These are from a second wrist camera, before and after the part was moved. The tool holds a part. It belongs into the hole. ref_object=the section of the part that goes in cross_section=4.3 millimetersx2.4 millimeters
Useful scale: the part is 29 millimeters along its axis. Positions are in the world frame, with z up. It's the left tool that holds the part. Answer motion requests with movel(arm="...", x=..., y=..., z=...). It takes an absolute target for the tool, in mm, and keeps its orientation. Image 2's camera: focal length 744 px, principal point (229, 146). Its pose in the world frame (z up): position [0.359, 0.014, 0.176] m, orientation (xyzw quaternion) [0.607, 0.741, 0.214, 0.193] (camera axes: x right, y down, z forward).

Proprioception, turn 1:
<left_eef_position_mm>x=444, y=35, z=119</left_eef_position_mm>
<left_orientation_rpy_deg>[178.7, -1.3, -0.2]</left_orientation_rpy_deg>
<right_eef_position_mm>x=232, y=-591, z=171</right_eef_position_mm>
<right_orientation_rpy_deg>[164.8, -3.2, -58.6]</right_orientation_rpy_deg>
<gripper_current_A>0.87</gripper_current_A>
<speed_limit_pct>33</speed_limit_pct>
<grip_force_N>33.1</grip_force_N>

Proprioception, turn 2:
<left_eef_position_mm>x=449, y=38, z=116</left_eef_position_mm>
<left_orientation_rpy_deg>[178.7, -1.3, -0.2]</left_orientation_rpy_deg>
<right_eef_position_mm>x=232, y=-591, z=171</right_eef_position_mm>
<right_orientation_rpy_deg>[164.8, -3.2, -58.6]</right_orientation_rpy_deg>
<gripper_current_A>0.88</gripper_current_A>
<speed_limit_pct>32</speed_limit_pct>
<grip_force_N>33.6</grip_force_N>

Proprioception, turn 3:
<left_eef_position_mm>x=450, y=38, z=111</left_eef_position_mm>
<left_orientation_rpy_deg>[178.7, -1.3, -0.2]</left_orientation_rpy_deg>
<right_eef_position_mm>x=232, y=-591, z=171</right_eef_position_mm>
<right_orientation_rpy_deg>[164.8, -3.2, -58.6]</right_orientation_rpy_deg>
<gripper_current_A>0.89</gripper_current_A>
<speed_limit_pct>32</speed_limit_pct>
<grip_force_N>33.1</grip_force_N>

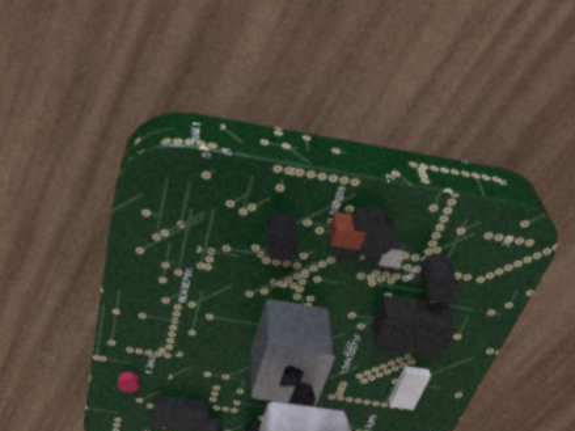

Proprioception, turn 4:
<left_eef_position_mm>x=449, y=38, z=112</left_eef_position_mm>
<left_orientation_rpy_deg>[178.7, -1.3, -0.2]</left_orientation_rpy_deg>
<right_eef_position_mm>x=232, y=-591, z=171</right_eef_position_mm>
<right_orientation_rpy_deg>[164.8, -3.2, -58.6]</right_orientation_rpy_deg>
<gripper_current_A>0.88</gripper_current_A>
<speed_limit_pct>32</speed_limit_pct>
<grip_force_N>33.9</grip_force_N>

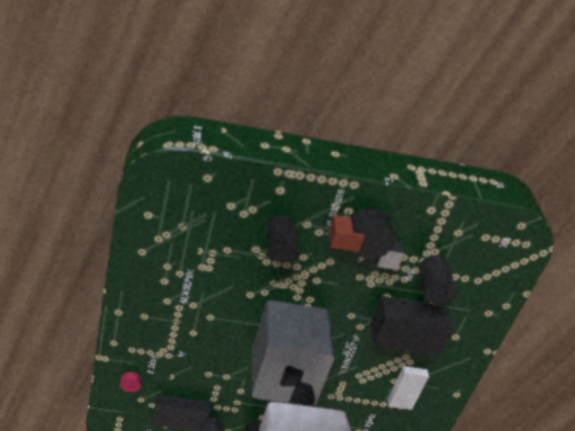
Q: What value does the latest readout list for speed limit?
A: 32%
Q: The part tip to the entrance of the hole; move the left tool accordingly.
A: movel(arm="left", x=449, y=36, z=110)
